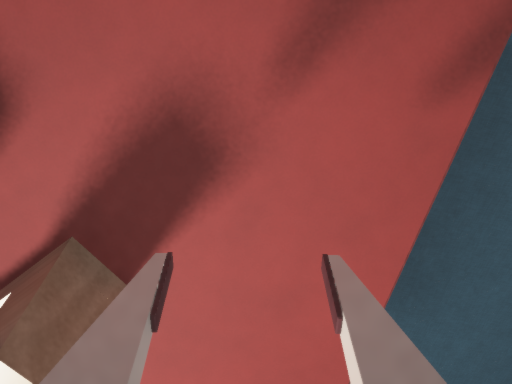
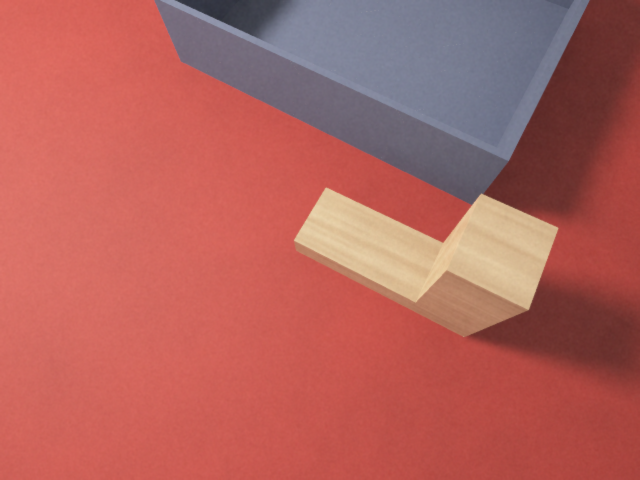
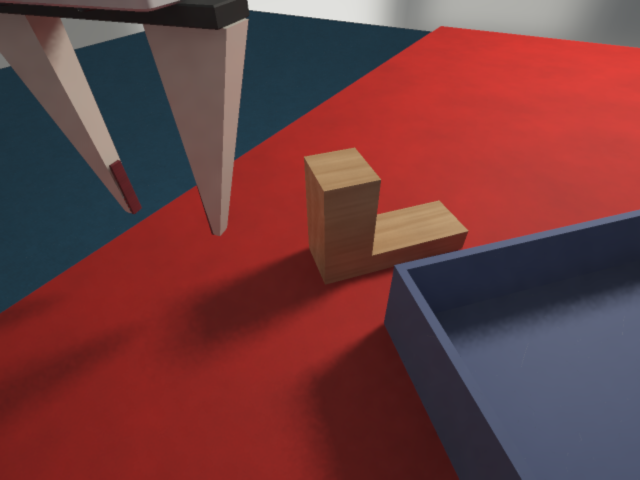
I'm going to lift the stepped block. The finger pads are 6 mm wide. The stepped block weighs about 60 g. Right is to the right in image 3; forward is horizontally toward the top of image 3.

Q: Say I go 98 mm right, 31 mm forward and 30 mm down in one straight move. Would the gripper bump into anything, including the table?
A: Yes.
